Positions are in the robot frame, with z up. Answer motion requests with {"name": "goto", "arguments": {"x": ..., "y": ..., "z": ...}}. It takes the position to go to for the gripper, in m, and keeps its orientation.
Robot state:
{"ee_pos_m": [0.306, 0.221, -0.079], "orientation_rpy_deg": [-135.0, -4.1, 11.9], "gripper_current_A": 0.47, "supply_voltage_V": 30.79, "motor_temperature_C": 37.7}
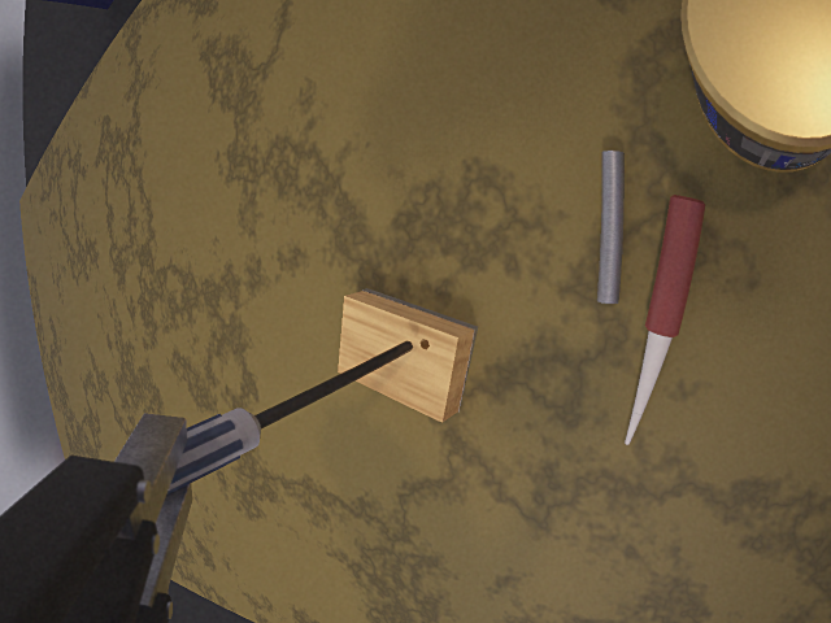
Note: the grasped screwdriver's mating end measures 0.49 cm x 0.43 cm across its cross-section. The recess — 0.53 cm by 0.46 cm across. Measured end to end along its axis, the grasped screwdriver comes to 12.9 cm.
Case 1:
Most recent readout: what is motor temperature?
37.7 C

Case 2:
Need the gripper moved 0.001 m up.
{"name": "goto", "arguments": {"x": 0.306, "y": 0.221, "z": -0.078}}
